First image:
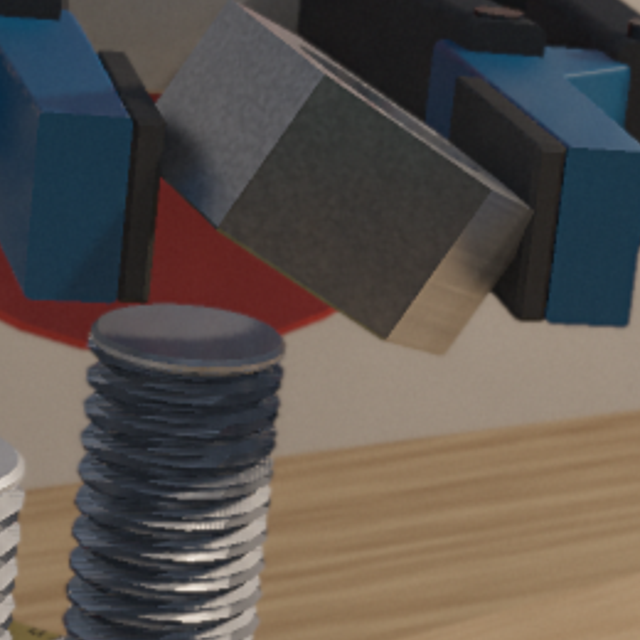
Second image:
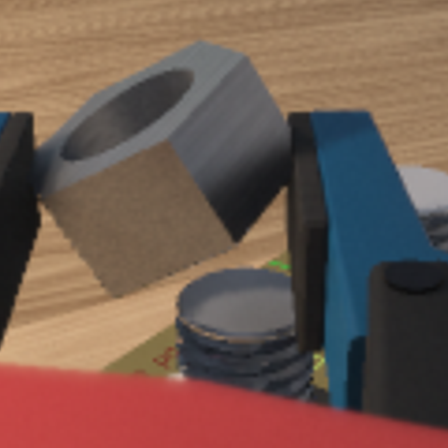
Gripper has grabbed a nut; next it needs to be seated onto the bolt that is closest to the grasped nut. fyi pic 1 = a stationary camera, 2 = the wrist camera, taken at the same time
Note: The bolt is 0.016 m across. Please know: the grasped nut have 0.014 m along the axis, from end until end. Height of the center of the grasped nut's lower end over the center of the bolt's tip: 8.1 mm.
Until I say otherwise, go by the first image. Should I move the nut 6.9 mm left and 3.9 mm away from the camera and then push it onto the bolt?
No. Swing the nut's tail end 29 deg left and 7 deg toward the camera, pivoting on its bottom. Then make that move, and push it straight on.
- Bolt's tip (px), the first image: (189, 331)
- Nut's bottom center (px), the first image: (287, 253)
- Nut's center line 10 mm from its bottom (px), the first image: (362, 147)
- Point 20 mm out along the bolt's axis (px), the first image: (214, 82)
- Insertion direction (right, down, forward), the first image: [-0.12, 0.97, 0.22]
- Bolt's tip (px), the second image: (245, 298)
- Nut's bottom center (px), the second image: (191, 212)
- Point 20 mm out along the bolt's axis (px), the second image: (247, 129)
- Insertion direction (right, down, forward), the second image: [0.00, 0.92, 0.38]
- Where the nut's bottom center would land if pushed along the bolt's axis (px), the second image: (192, 276)
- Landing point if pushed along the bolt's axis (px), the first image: (276, 354)
